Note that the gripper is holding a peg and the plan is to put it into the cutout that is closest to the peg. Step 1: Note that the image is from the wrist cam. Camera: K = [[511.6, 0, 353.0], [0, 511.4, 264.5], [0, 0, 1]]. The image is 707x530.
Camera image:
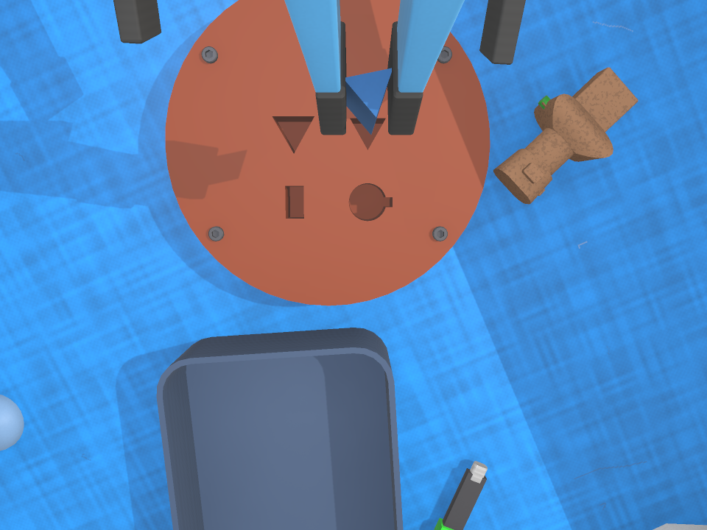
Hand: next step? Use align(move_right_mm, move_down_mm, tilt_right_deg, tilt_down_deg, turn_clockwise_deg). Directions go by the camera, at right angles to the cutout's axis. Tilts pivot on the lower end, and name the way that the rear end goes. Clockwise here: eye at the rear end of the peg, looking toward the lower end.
align(1.8, -1.9, 0, 0, 11)
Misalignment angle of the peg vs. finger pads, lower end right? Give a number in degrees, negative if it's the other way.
0.0
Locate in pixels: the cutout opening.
(367, 128)
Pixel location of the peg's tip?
(366, 112)
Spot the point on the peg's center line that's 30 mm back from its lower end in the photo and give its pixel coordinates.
(370, 92)
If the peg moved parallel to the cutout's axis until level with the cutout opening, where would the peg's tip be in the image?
(363, 133)
